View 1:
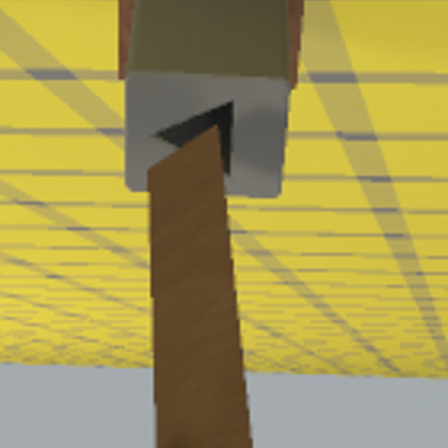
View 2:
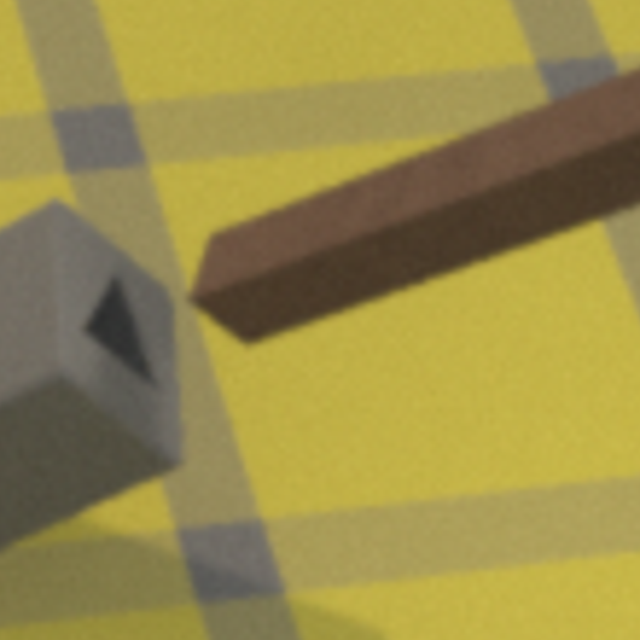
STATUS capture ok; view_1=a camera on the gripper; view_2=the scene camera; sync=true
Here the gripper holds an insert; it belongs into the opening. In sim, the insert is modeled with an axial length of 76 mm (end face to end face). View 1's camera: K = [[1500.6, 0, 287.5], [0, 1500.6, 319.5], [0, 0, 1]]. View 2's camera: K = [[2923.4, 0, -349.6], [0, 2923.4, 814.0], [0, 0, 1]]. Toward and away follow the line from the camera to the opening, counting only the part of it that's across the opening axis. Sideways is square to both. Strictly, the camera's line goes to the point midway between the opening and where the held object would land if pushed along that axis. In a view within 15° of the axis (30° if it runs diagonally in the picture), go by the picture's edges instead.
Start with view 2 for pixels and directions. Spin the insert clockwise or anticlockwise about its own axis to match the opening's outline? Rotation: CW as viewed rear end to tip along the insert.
Clockwise
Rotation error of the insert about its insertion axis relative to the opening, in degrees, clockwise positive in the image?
-8
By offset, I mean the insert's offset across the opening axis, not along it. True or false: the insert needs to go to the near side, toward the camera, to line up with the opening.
True
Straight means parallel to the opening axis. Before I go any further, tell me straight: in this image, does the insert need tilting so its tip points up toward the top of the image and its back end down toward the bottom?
No
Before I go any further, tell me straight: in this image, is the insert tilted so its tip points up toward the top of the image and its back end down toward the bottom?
Yes
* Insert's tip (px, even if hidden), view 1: x=196, y=161
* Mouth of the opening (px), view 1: x=205, y=138
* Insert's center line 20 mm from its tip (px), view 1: x=205, y=262
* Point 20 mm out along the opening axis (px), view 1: x=201, y=244
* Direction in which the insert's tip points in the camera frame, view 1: [-0.09, -0.60, 0.79]
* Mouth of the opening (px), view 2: x=121, y=331
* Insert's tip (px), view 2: x=209, y=296
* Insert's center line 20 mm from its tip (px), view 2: x=438, y=210
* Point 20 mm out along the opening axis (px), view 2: x=333, y=224
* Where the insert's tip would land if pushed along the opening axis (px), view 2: x=134, y=333
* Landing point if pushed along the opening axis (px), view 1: x=198, y=124
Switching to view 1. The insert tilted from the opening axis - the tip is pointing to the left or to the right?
Left
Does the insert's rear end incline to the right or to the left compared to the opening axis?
Right
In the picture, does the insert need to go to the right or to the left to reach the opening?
It needs to go to the right.
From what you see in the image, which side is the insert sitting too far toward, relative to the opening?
The left
